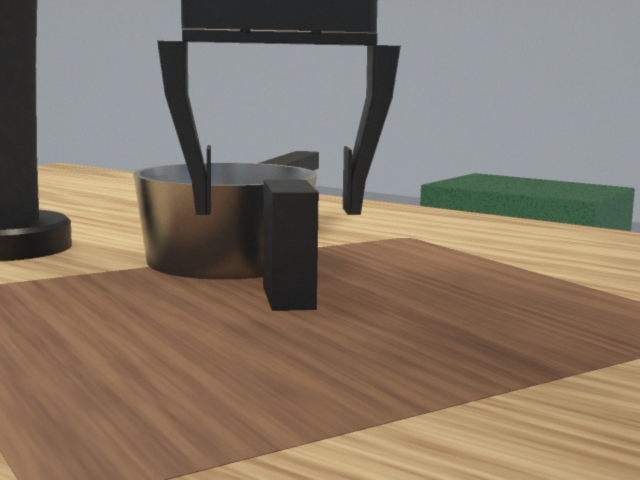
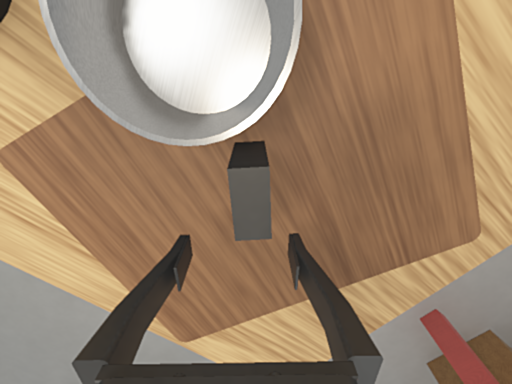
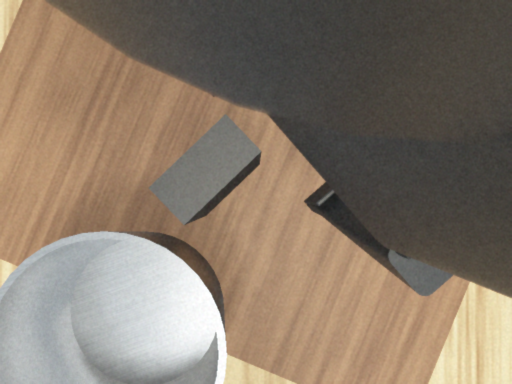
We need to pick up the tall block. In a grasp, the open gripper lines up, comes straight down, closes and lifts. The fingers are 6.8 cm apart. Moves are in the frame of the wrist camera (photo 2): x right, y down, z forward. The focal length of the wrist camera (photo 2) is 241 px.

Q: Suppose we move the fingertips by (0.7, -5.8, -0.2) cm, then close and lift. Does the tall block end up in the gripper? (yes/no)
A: yes

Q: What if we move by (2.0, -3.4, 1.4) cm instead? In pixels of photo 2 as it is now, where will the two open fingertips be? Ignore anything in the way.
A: (222, 196) and (311, 195)

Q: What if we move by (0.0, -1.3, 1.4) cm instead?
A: (196, 224) and (285, 223)

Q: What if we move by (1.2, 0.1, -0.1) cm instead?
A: (207, 246) and (304, 245)

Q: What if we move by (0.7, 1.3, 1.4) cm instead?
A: (205, 258) and (294, 257)
